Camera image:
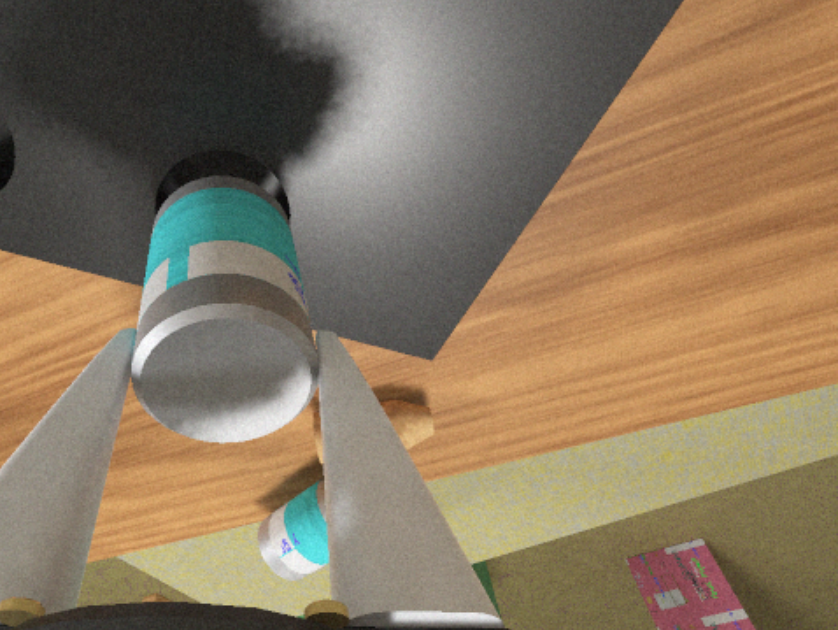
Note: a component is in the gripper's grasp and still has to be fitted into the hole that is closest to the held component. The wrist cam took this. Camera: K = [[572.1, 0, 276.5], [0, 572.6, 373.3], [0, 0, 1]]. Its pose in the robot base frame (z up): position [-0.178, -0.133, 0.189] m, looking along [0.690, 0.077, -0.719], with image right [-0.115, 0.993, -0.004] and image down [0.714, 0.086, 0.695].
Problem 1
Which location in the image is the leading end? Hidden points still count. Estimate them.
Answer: [222, 239]
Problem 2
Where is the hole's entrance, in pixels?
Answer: [223, 217]
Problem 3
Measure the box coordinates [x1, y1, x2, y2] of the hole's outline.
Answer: [154, 150, 290, 273]
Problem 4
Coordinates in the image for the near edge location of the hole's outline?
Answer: [232, 151]
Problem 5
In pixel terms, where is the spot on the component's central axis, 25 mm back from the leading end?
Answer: [224, 288]
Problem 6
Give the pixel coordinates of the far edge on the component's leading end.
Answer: [215, 290]
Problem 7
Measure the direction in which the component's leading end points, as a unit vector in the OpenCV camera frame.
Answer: [-0.08, -0.67, 0.74]
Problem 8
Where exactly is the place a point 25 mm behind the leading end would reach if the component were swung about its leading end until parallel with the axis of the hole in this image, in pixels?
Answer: [215, 290]
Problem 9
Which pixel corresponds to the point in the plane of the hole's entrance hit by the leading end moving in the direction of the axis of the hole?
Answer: [225, 220]
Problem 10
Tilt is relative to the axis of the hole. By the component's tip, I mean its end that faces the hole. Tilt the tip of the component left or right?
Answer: Right
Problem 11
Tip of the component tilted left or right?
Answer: Left
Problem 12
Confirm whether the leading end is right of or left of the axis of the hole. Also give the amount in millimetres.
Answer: 0.8 mm right
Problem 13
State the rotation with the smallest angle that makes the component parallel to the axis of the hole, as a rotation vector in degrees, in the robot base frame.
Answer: [5, 2, 0]
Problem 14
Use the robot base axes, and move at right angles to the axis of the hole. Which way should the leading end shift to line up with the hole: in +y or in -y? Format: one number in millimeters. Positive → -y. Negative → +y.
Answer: 0.8
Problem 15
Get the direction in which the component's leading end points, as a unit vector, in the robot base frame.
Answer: [0.04, -0.08, -1.00]
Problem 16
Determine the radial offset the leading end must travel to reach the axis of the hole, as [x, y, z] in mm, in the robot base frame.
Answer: [-0.9, -0.8, 0.0]
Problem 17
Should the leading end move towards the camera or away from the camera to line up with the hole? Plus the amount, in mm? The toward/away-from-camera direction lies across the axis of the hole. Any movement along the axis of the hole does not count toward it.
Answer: 0.9 mm towards
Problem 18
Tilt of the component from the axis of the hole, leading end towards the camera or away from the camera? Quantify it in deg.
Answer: 3° away
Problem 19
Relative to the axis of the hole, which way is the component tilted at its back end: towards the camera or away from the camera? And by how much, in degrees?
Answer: 3° towards
